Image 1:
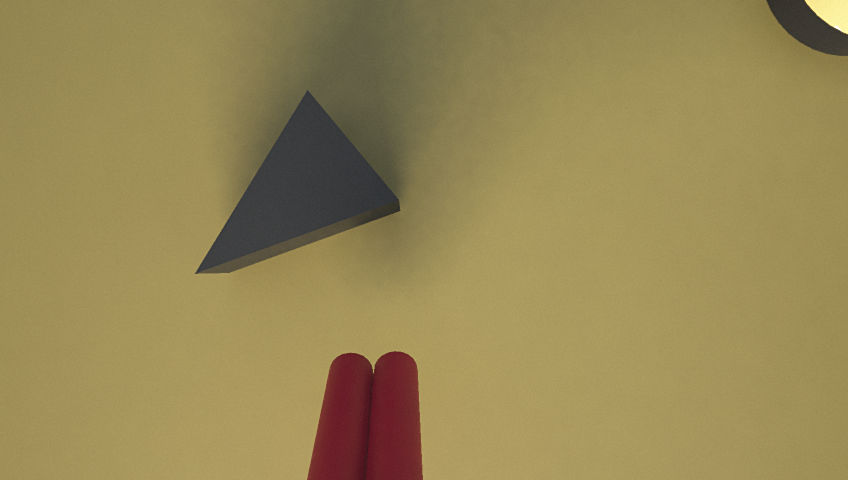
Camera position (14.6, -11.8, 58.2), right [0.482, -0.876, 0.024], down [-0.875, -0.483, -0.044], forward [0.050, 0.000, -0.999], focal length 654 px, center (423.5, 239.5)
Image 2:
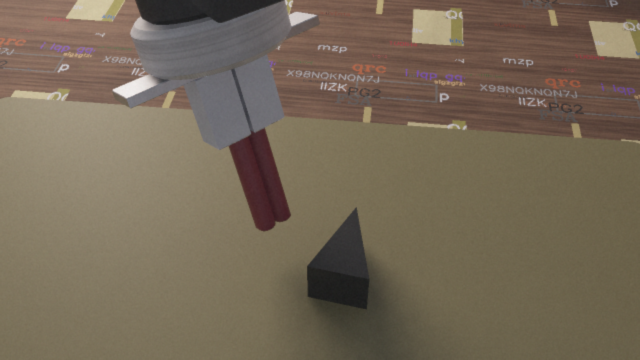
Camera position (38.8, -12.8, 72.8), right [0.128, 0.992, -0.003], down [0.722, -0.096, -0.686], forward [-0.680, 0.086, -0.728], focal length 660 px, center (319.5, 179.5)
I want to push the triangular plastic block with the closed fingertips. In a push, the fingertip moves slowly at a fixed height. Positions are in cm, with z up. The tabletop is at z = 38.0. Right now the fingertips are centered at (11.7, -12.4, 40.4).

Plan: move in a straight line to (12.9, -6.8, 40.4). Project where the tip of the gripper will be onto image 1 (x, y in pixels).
(213, 236)

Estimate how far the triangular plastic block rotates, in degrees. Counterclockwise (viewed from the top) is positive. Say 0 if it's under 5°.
-28
